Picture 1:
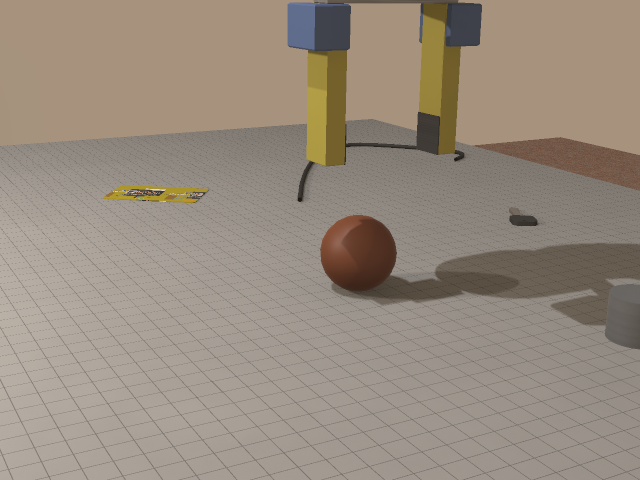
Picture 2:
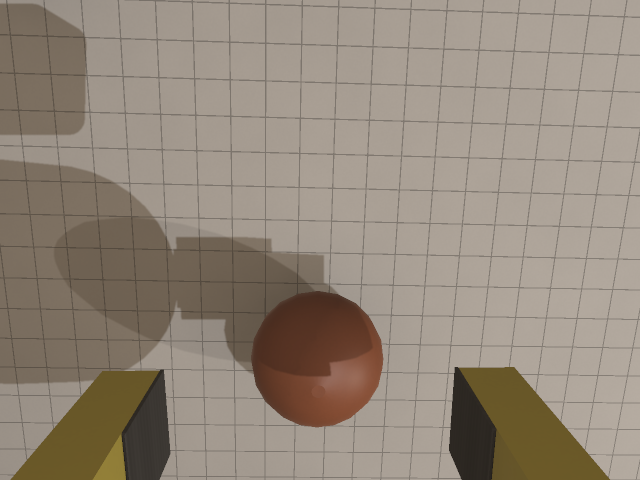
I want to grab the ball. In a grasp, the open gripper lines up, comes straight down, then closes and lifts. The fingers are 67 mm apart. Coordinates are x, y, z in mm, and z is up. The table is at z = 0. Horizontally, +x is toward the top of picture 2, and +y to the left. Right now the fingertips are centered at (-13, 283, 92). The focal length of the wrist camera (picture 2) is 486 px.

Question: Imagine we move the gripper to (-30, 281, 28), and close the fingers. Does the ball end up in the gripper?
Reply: Yes
